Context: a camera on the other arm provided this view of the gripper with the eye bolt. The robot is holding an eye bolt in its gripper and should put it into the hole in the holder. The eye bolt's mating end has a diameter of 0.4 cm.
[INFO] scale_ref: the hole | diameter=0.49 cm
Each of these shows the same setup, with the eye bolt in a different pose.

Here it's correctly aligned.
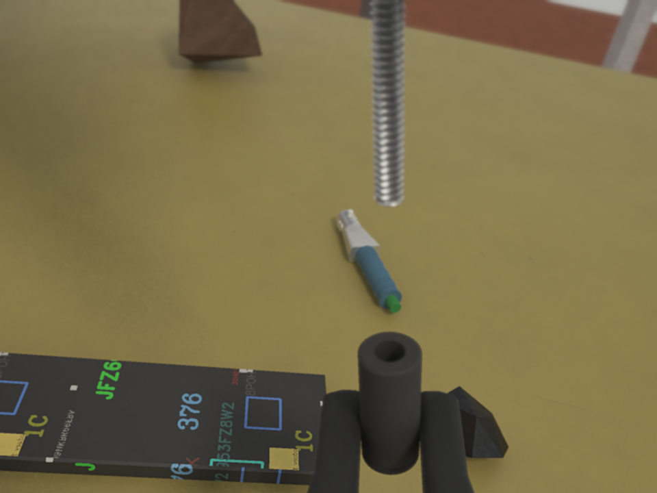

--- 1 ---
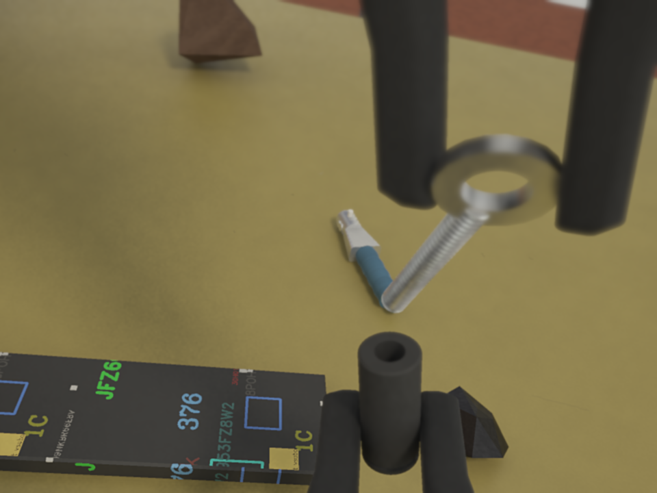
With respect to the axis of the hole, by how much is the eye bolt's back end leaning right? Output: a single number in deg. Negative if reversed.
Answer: +19
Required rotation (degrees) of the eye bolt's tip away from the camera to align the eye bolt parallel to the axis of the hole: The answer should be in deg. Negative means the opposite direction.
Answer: -28
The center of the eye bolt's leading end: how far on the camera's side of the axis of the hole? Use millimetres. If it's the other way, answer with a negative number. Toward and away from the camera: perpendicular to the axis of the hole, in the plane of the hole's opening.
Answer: -3
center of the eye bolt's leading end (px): (393, 301)
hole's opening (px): (389, 351)

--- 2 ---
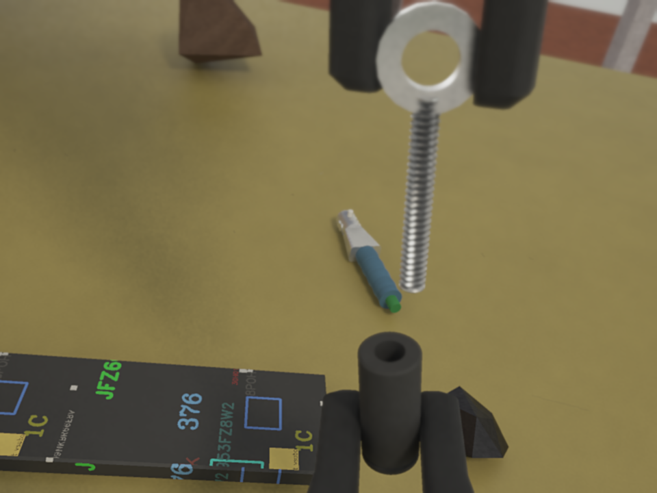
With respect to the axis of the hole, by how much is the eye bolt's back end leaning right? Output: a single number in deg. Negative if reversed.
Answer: +3
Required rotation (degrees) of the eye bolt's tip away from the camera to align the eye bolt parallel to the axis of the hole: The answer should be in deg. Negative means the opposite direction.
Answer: +7
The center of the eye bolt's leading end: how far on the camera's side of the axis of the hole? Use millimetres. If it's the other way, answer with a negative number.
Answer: -4
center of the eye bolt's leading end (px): (411, 287)
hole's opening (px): (389, 351)

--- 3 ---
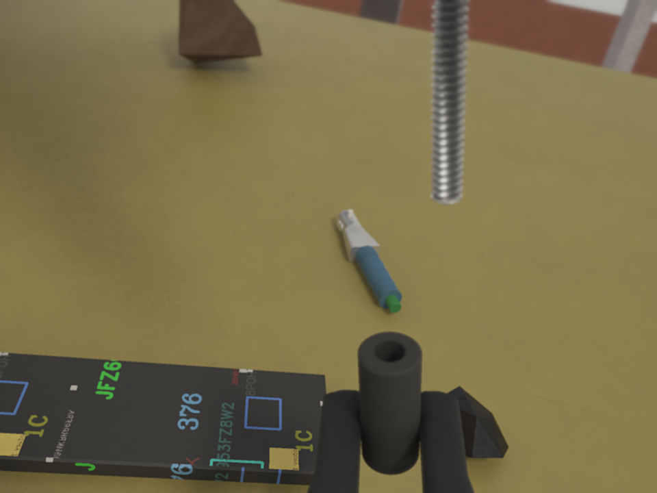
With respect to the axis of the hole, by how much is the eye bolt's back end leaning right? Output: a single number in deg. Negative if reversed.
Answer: -1
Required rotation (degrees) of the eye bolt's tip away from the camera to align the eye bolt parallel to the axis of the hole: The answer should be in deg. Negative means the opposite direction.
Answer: +3
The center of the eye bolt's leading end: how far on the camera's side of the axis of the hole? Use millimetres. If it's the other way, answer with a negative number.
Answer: +2
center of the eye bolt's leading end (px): (446, 198)
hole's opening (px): (389, 351)

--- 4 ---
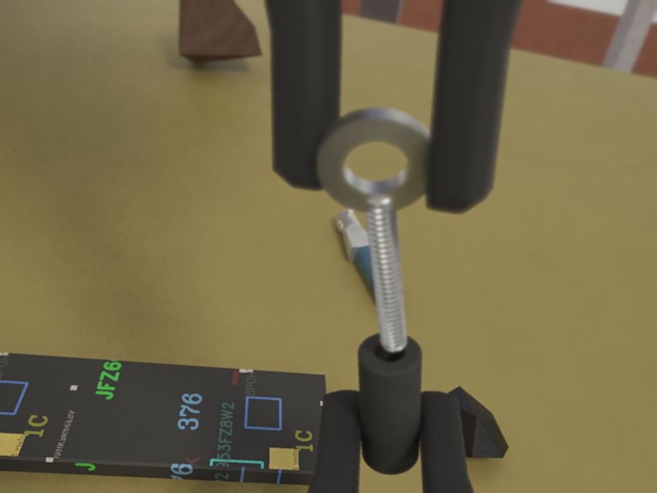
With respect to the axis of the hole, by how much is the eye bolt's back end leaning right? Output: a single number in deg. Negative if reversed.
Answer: -3
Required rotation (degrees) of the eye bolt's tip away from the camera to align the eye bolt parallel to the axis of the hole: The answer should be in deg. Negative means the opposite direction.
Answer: -10
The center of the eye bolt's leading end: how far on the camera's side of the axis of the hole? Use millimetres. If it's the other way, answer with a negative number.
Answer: +1
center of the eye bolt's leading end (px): (393, 342)
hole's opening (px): (389, 351)

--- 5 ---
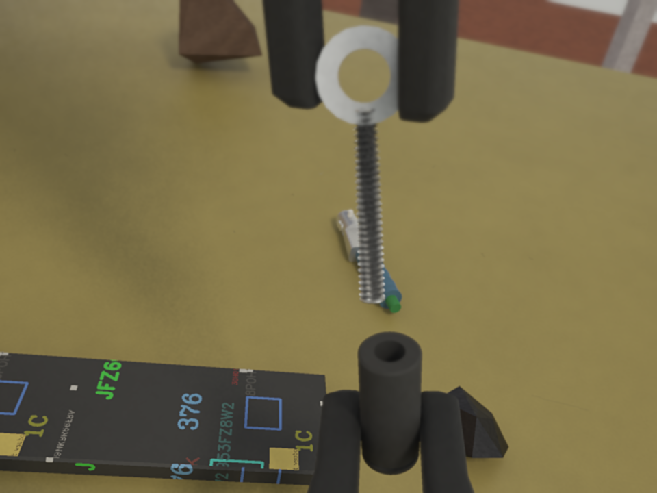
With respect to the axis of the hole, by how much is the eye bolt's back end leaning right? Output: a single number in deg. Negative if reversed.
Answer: -1
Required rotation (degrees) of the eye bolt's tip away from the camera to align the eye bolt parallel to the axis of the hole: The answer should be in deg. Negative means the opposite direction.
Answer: +21
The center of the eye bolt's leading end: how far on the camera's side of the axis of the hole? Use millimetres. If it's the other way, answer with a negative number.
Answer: -5
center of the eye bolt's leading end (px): (372, 300)
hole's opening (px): (389, 351)
